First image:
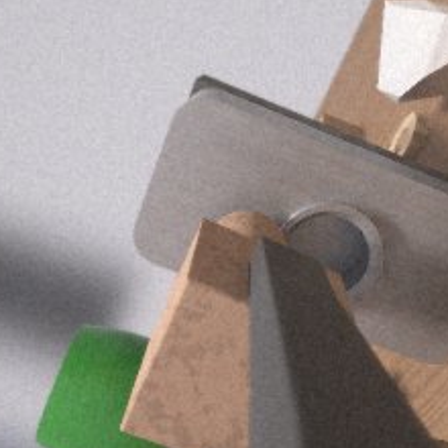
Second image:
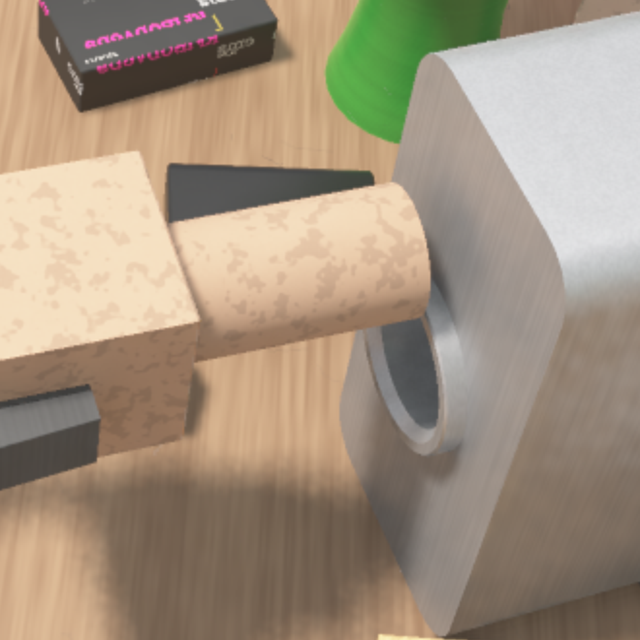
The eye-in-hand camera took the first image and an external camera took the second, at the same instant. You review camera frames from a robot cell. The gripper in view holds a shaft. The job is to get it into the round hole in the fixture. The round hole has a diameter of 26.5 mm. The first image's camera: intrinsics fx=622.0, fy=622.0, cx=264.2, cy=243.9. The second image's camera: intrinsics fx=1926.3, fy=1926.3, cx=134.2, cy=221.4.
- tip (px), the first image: x=246, y=247
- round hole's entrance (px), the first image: x=327, y=259
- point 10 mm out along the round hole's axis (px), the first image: x=331, y=270
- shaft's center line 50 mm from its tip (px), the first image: x=242, y=323
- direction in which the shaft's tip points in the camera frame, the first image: [-0.01, -0.34, 0.94]
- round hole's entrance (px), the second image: x=401, y=358
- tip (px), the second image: x=403, y=250
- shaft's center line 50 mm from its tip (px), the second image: x=116, y=305
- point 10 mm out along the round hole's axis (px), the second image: x=348, y=371
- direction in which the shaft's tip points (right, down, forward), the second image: [0.96, -0.18, 0.21]
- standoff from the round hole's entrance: 1.7 mm
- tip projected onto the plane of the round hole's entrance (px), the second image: x=412, y=248
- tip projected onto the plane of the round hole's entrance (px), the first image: x=246, y=245

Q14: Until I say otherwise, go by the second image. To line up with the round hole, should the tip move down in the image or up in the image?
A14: down

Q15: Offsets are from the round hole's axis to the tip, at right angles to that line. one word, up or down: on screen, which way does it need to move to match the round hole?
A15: down

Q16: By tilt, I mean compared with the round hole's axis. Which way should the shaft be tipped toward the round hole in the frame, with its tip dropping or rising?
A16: rising

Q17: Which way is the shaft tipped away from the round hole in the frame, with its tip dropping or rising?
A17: dropping

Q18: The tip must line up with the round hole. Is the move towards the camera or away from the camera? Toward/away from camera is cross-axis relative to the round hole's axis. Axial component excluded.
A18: away

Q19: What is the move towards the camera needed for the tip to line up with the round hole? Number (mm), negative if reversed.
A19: -17.9

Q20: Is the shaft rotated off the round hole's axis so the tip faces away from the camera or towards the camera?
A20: towards

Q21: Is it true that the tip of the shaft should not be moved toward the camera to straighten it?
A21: Yes

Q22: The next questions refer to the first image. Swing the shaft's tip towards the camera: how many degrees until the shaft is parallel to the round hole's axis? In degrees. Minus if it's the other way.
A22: -2.2
